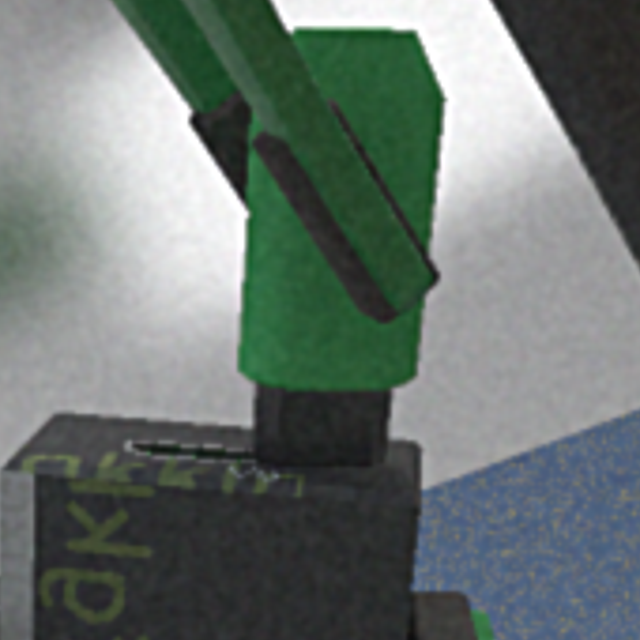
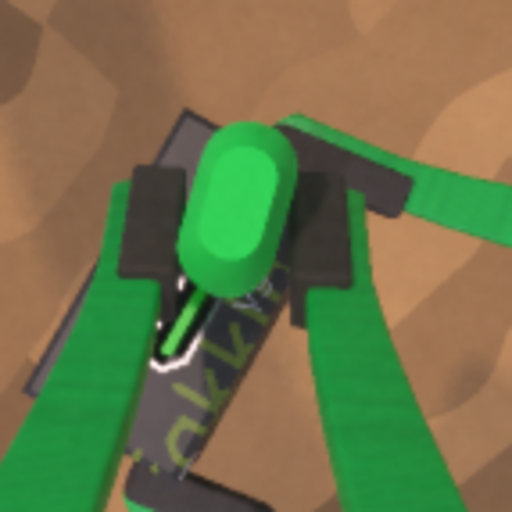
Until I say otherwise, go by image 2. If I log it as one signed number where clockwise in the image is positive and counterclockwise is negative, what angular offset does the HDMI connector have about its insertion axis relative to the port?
-14°
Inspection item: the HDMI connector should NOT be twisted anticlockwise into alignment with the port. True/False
True
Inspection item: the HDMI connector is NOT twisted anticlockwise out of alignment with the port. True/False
False
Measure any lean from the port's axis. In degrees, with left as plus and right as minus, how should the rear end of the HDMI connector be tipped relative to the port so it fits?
+2°
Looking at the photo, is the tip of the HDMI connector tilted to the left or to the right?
To the left.
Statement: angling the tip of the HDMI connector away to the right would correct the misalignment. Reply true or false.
true
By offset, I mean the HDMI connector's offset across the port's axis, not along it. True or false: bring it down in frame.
True
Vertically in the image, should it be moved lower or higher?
Lower
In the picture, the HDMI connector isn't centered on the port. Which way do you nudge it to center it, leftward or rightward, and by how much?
Leftward, 6.6 mm
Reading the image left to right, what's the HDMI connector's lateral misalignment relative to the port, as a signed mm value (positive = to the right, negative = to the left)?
+6.6 mm
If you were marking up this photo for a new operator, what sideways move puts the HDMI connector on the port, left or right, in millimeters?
Left, 6.6 mm
